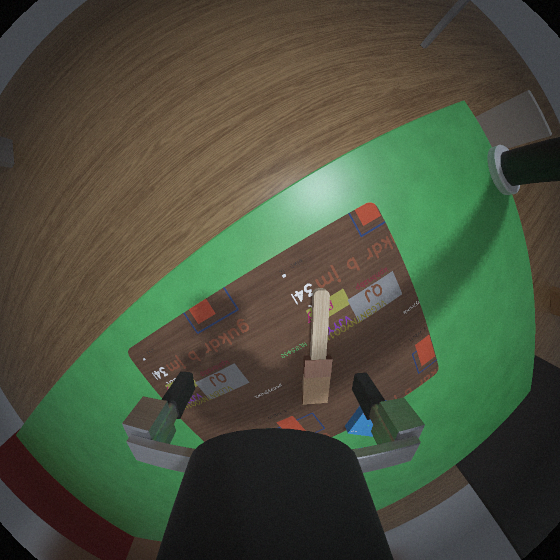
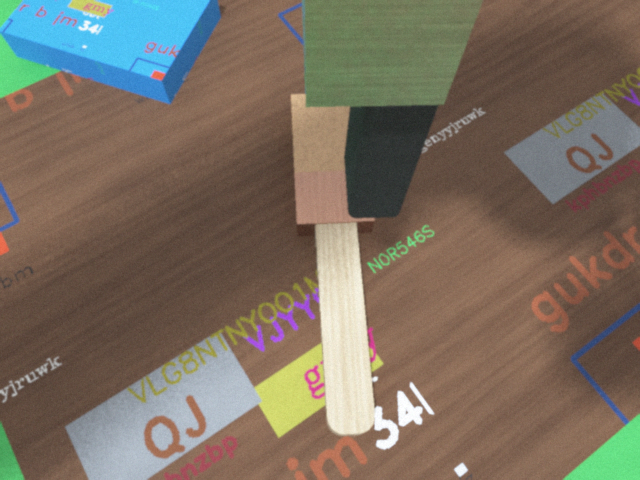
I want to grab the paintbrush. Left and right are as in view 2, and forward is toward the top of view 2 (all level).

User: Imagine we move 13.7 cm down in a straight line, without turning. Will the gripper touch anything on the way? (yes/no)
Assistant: yes
